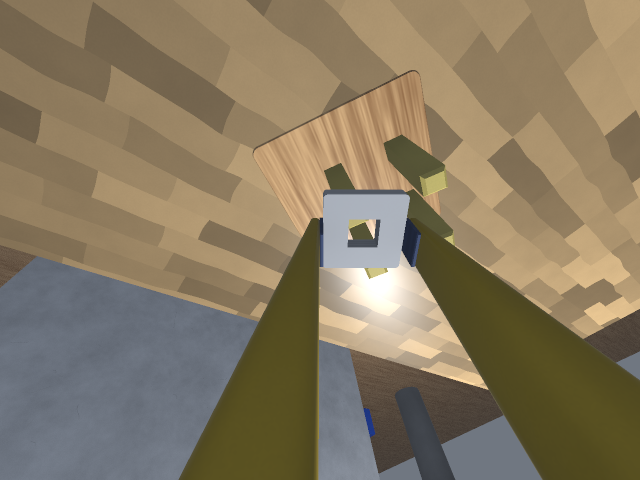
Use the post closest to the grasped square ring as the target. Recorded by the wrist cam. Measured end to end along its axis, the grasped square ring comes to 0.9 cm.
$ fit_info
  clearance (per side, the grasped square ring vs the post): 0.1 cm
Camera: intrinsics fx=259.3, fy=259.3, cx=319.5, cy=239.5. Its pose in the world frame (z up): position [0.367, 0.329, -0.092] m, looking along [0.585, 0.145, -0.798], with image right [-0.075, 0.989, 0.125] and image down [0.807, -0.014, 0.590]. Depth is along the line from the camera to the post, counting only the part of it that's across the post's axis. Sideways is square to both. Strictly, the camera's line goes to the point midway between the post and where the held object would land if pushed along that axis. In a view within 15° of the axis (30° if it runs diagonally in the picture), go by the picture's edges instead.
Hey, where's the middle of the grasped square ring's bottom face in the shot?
x=361, y=226
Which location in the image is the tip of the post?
x=354, y=217
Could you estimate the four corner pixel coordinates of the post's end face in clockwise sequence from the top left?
x=343, y=214, x=360, y=206, x=365, y=220, x=349, y=227
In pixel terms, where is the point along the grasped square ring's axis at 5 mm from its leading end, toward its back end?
x=362, y=230
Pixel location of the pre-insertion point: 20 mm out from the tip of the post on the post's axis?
x=364, y=239
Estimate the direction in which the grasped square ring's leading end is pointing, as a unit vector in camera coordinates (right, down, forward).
[0.00, -0.45, 0.89]
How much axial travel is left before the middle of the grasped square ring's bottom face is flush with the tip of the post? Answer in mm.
5.7 mm
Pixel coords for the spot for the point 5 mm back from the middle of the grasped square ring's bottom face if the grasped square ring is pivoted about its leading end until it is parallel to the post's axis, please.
x=363, y=231
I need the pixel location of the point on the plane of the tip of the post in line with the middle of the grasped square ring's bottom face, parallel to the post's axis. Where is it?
x=358, y=220
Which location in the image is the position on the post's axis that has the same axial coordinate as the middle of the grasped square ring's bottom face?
x=357, y=223
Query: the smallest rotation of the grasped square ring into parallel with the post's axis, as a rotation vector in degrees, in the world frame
[-8, 9, 0]
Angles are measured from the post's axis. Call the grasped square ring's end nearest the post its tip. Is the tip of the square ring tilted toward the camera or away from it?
away
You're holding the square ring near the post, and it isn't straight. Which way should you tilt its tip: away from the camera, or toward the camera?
toward
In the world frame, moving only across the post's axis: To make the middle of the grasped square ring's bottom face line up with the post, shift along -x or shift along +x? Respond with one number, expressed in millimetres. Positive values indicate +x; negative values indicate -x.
-2.0
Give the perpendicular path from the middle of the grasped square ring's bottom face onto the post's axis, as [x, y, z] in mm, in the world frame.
[-2.0, -2.3, 0.0]
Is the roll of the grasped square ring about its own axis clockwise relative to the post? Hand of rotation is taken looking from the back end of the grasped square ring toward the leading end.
yes
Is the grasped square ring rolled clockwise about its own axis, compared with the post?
yes
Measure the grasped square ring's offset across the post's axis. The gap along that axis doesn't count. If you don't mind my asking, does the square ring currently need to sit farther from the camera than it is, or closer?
closer
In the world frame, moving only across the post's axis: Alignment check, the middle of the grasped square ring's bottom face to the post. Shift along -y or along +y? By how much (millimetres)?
2.3 mm -y
